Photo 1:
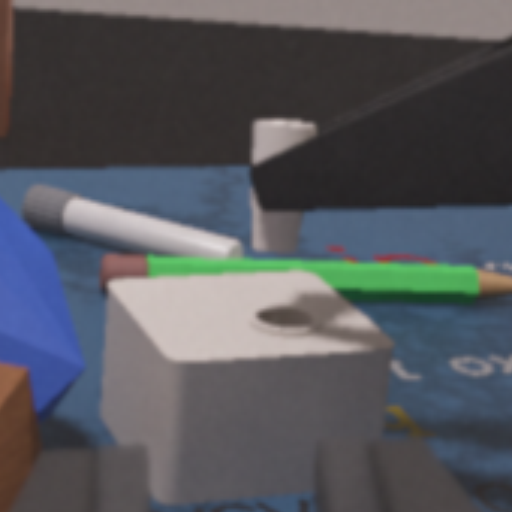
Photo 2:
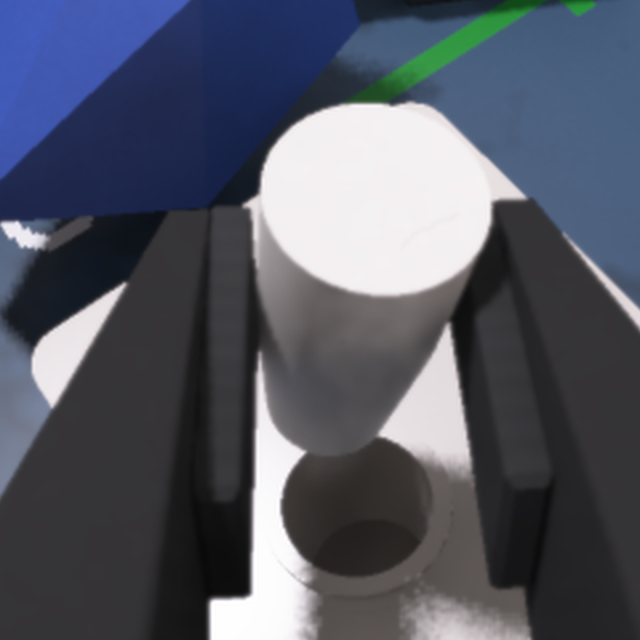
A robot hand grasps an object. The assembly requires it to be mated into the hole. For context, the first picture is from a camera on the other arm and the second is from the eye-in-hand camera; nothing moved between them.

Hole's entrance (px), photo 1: [284, 317]
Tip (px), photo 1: [274, 249]
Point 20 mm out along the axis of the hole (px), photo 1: [294, 222]
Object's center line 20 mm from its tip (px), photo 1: [283, 147]
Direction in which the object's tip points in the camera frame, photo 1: [-0.08, 0.98, 0.17]
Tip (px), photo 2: [327, 399]
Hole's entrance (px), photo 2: [356, 503]
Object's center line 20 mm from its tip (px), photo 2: [365, 243]
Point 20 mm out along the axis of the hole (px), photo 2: [337, 411]
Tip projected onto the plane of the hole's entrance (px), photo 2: [342, 466]
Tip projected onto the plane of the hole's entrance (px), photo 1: [268, 316]
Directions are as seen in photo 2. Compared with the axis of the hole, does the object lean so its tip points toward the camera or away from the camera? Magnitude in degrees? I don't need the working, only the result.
Toward, 1°
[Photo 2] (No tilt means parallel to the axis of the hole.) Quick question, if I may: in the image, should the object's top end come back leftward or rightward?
It should come back 11° leftward.
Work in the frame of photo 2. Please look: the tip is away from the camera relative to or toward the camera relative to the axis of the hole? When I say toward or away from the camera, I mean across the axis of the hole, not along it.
Away
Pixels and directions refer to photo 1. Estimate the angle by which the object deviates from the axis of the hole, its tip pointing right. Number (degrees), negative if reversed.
1
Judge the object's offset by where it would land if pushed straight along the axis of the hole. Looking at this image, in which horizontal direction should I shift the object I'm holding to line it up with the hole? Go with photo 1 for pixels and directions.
To the right.
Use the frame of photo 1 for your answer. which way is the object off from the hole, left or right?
left
